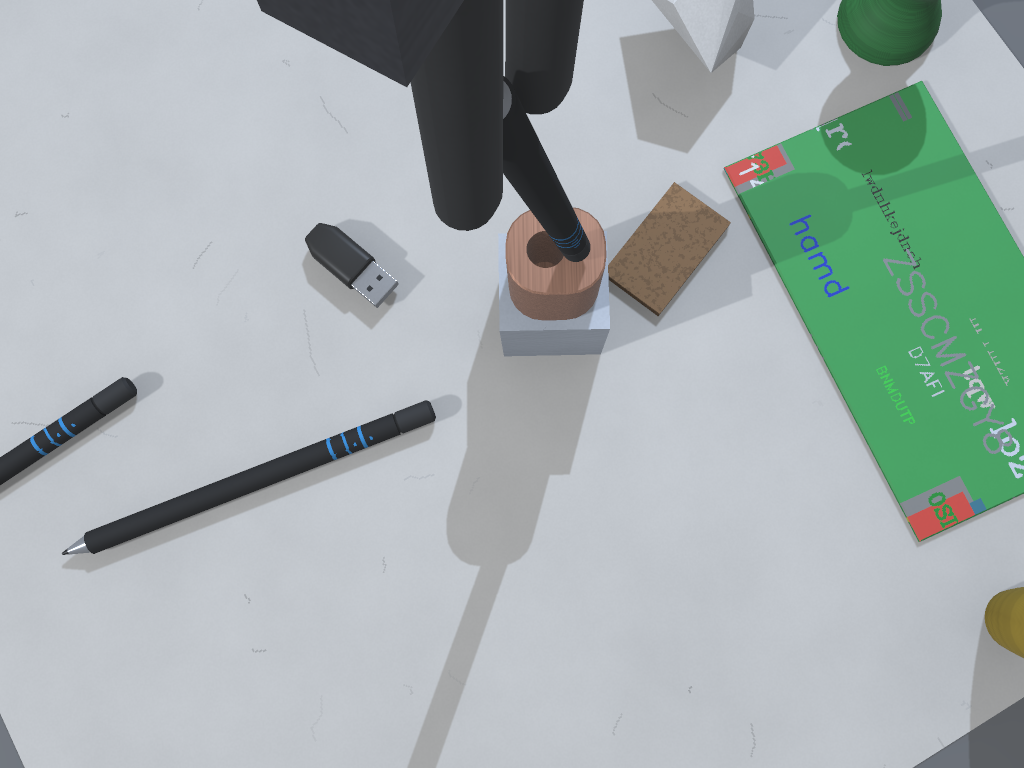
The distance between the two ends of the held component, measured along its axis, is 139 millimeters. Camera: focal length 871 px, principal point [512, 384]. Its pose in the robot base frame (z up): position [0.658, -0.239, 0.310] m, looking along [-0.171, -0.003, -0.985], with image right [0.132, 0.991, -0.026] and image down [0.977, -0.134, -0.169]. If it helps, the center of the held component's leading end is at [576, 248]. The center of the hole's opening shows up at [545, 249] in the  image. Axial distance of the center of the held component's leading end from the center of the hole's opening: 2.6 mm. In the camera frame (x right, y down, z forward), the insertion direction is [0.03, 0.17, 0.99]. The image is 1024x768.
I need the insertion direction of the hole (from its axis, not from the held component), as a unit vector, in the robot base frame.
[0.00, 0.00, -1.00]

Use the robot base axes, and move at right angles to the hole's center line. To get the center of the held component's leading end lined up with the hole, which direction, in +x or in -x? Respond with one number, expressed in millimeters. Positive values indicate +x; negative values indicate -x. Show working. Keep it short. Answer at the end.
Move right ≈ -8.6 mm, along [0.23, 0.97, 0.00]
Move away from the camera ≈ -0.2 mm, along [-0.97, 0.23, 0.00]
x: -8.6 × 0.23 + -0.2 × -0.97 = -1.8 mm
Final answer: -1.8

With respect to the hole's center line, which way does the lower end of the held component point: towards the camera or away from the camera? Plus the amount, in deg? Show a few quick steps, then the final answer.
Lower end at [576, 248]
50 mm back along its center line: [555, 213]
If it were straight, that would be at [586, 176]
The difference has a component of 36.8 px towards the camera
At about 4.21 px/mm, that's 36.8 / 4.21 = 8.7 mm
Its rear end leans asin(8.7 / 50) = 10° that way, so its lower end points away from the camera
Final answer: 10° away

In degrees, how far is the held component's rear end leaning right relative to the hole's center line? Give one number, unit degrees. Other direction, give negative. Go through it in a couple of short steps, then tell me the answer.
Lower end at [576, 248]
50 mm back along its center line: [555, 213]
If it were straight, that would be at [586, 176]
The difference has a component of 28.3 px left
At about 4.43 px/mm, that's 28.3 / 4.43 = 6.4 mm
Its rear end leans asin(6.4 / 50) = 7° that way, so its lower end points right
Final answer: -7

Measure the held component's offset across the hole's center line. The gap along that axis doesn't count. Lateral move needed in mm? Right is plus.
-8.6 mm

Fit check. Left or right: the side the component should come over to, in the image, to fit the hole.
Left

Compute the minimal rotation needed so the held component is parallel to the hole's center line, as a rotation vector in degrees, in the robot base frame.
[-9, -8, 0]

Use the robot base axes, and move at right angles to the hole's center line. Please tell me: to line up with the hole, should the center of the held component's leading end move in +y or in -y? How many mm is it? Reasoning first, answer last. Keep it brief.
Move right ≈ -8.6 mm, along [0.23, 0.97, 0.00]
Move away from the camera ≈ -0.2 mm, along [-0.97, 0.23, 0.00]
y: -8.6 × 0.97 + -0.2 × 0.23 = -8.4 mm
Final answer: 8.4 mm -y

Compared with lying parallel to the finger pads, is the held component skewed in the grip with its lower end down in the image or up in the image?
up
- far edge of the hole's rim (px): [547, 230]
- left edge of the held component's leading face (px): [565, 247]
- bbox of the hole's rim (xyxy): [526, 231, 564, 267]
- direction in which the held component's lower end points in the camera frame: [0.17, 0.00, 0.99]
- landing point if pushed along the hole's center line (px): [575, 251]
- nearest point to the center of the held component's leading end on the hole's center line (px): [545, 246]
